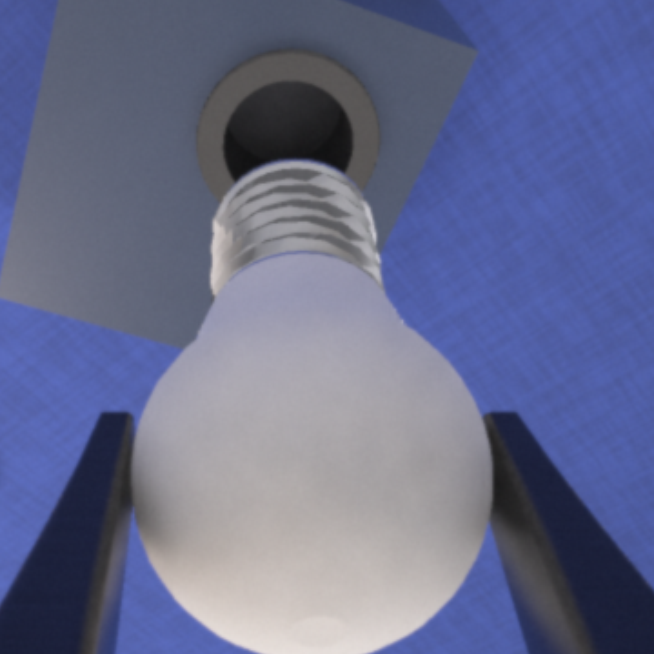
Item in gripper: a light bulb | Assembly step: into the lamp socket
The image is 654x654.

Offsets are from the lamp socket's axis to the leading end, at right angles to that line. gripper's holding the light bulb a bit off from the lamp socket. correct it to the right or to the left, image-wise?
to the right
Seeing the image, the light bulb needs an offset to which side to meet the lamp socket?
The right
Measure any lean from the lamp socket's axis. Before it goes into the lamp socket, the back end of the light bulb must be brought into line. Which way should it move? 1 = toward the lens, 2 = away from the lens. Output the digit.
1
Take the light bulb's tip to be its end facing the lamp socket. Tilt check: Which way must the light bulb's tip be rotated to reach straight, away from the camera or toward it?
The tip must be rotated 8° away from the camera.
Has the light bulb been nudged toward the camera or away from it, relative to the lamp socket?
Toward it
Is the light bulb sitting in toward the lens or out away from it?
in
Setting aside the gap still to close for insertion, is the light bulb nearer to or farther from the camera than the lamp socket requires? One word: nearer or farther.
nearer
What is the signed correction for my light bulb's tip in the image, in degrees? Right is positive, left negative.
-2°
